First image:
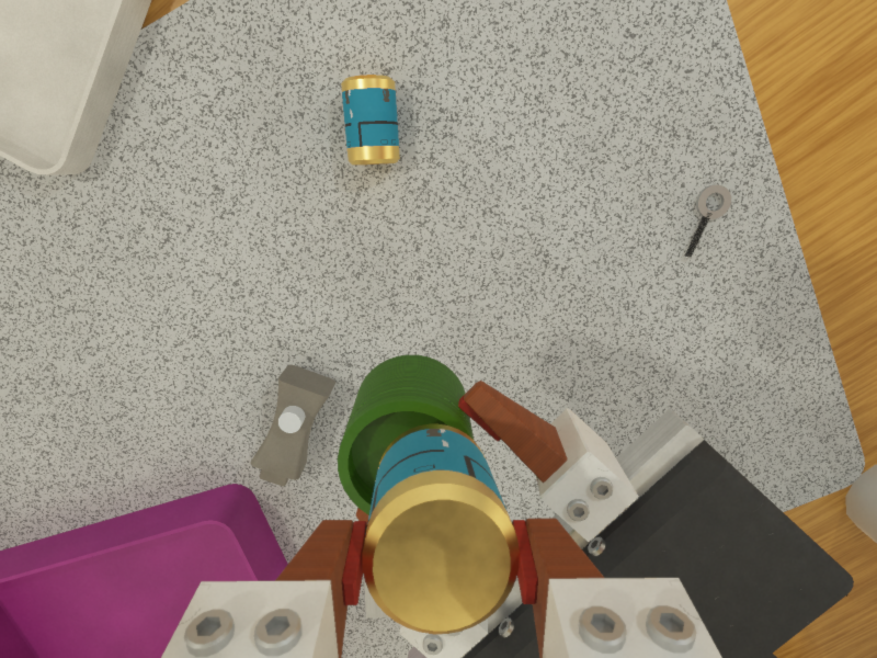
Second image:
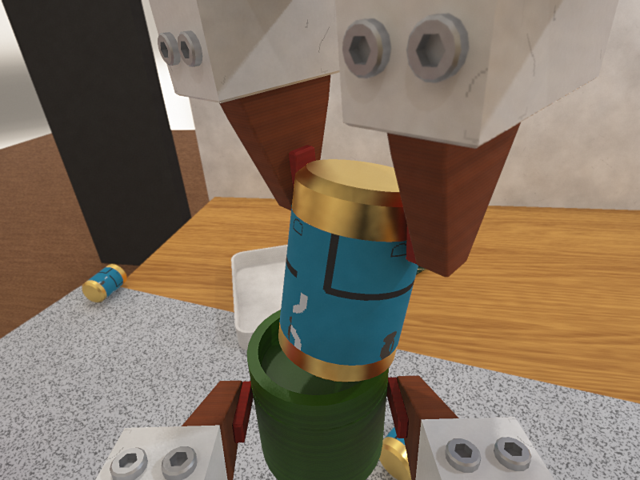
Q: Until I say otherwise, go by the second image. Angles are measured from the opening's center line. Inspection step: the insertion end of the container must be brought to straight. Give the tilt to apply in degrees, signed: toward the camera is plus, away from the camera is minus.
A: -6°
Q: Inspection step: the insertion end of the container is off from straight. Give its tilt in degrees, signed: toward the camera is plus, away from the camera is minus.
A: 6°
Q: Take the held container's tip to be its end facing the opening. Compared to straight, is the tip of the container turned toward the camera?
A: Yes
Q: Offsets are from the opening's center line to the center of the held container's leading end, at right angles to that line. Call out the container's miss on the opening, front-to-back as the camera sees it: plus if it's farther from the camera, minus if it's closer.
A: -5.0 mm
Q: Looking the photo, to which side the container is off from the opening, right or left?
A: Right
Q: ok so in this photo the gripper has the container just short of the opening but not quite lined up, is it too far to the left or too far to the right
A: too far to the right
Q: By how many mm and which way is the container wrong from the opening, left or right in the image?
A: 4.3 mm right
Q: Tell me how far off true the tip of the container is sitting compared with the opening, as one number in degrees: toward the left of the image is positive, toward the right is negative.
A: 9°
